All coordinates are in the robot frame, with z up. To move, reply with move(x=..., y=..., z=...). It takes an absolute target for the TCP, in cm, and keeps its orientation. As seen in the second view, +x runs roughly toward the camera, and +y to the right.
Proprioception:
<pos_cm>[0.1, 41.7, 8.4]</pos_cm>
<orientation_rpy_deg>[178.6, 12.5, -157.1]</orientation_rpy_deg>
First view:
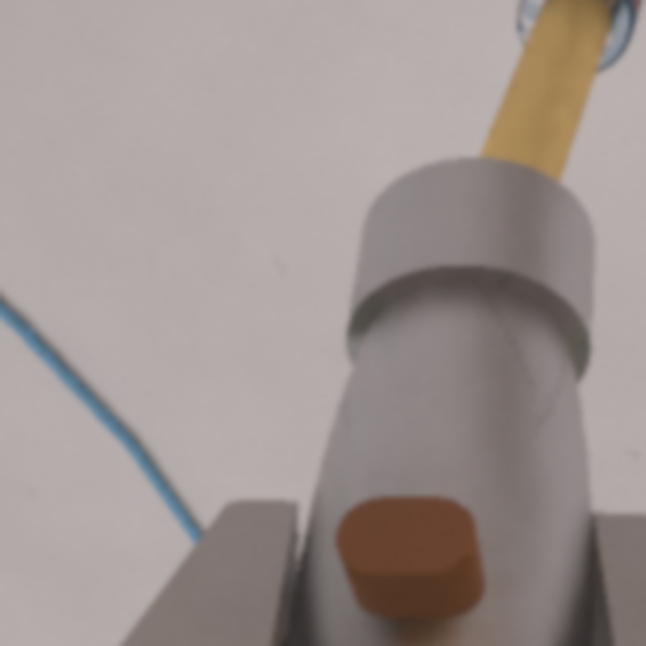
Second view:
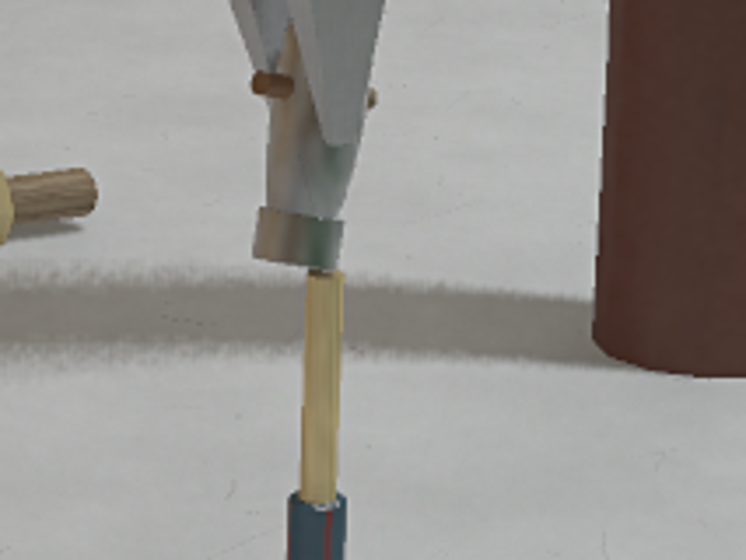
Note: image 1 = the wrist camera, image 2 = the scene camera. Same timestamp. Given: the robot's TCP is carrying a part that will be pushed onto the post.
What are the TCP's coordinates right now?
[0.1, 41.7, 8.4]

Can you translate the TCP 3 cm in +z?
move(x=0.1, y=41.7, z=11.4)
